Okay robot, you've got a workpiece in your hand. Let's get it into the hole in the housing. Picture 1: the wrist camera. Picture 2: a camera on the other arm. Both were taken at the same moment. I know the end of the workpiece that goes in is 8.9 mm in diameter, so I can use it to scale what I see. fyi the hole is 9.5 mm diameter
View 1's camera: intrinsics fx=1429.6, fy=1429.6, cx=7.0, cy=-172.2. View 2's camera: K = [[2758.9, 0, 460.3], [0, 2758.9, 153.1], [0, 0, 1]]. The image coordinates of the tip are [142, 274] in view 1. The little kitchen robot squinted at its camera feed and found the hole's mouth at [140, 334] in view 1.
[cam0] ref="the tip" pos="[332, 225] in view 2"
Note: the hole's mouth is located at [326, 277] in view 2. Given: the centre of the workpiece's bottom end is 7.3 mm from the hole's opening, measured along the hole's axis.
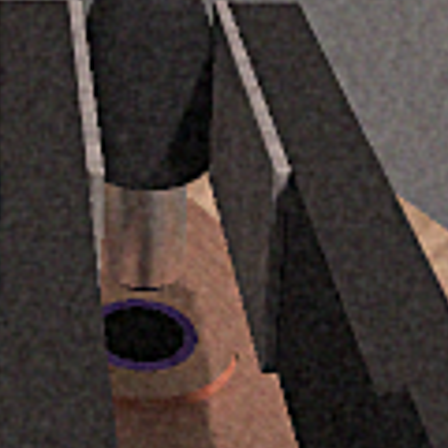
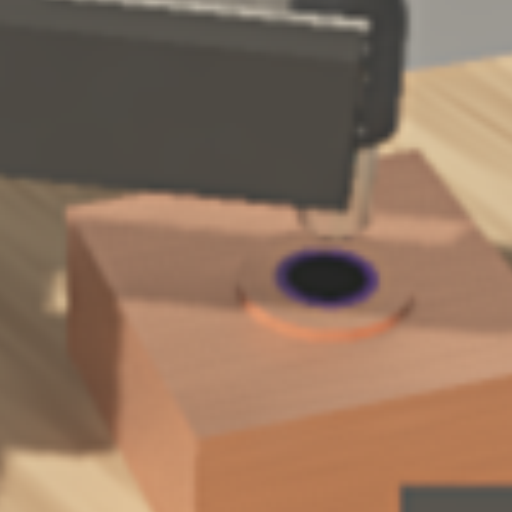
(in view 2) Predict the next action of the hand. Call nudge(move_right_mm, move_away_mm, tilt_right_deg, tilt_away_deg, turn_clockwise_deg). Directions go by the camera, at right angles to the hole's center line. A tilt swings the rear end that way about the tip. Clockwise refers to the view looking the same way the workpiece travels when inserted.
nudge(-0.2, 0.0, 0, -1, 0)
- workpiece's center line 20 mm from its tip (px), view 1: [146, 104]
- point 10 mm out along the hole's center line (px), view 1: [143, 253]
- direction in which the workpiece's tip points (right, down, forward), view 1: [0.01, 0.96, 0.29]
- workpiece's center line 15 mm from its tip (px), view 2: [341, 111]
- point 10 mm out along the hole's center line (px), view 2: [331, 205]
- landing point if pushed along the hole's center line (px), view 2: [328, 278]
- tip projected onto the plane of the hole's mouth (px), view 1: [140, 332]
